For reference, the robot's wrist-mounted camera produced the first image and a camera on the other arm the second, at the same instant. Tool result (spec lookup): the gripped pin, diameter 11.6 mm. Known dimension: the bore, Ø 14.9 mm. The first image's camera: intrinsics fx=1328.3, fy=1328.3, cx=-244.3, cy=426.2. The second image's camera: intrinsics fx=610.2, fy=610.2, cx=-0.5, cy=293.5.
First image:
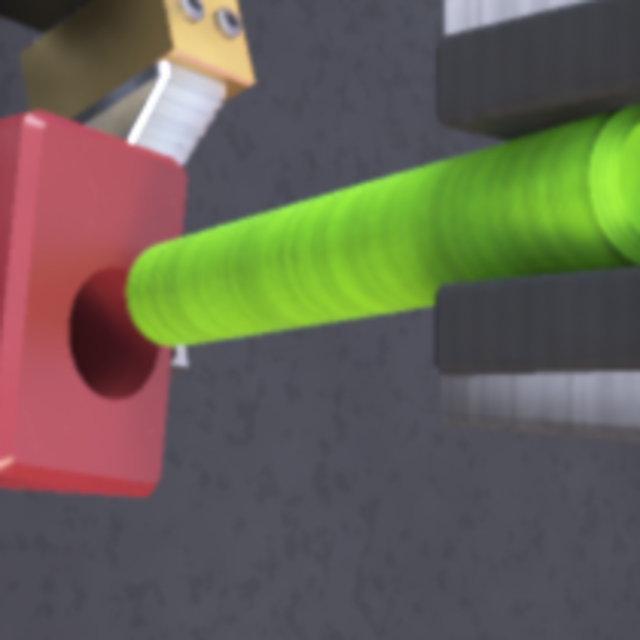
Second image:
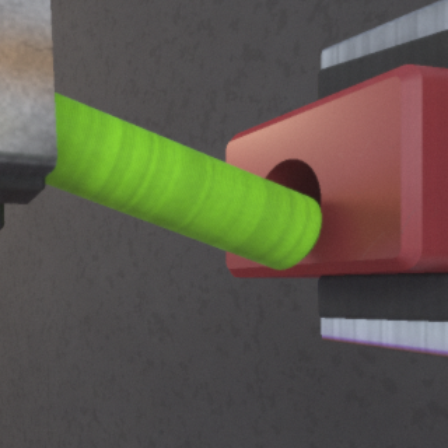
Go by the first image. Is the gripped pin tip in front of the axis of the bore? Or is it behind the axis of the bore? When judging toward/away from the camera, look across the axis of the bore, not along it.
behind
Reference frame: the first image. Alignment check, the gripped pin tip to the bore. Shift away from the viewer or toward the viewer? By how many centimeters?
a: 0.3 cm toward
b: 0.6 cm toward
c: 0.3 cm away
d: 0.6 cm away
b
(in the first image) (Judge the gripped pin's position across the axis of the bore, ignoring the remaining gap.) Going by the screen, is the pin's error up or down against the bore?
The error is up on the screen.
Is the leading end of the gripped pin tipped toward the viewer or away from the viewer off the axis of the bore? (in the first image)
away
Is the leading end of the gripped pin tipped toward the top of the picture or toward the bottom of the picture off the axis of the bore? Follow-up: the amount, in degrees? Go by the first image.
down, 4°
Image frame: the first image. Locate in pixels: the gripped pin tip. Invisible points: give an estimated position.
(166, 296)
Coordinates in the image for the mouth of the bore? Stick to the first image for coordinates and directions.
(115, 333)
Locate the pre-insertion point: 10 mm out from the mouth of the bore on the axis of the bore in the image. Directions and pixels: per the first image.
(188, 328)
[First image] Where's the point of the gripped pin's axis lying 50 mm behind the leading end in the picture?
(541, 211)
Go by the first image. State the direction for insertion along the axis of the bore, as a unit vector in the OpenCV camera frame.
[-0.54, -0.01, 0.84]
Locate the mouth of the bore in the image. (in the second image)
(286, 206)
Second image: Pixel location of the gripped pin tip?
(296, 235)
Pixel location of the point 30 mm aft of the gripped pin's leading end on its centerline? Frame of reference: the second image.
(121, 167)
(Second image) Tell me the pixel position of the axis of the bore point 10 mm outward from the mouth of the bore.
(231, 203)
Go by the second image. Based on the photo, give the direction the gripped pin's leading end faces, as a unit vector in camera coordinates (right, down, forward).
[0.93, 0.30, 0.23]
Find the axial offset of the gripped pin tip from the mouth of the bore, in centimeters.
0.2 cm
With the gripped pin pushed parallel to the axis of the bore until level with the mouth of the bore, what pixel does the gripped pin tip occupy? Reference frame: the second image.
(309, 235)
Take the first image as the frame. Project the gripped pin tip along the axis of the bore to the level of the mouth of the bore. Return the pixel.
(151, 297)
